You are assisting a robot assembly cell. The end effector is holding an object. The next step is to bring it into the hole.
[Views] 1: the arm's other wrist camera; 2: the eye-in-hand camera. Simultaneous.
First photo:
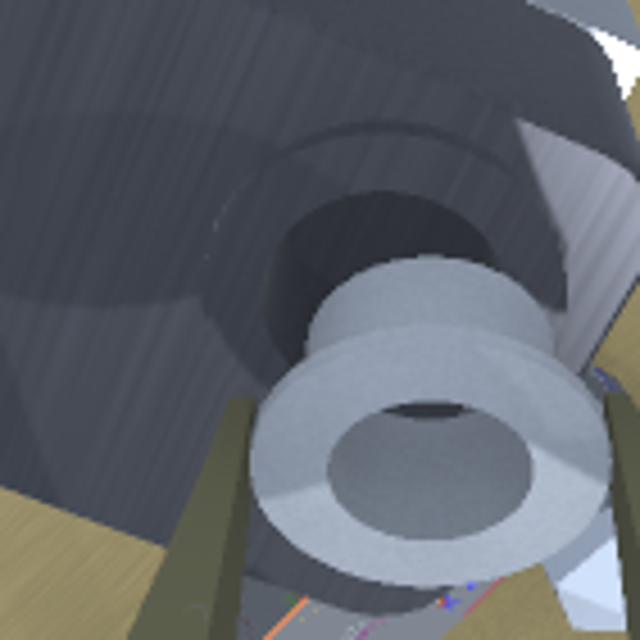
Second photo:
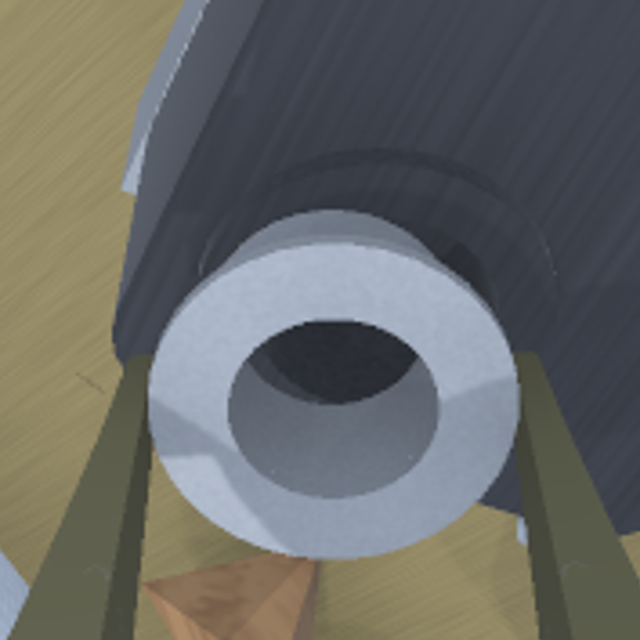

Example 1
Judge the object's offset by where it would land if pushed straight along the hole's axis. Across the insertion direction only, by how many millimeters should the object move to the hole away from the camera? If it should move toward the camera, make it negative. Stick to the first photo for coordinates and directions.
-3 mm
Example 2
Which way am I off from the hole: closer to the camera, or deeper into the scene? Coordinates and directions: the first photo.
Deeper into the scene.
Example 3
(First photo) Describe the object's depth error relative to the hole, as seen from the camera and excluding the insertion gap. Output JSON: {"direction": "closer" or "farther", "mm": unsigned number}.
{"direction": "farther", "mm": 3}
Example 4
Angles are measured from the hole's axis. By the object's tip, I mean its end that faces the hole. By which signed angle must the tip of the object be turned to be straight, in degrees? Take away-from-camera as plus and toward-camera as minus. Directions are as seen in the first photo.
+10.5°
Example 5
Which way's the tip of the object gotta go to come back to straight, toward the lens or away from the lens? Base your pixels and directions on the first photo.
Away
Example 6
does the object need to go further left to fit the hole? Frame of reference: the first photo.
yes
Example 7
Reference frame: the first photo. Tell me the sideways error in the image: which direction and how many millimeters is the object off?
Right, 5 mm
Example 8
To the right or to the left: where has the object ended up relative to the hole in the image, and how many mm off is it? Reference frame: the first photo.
To the right, 5 mm
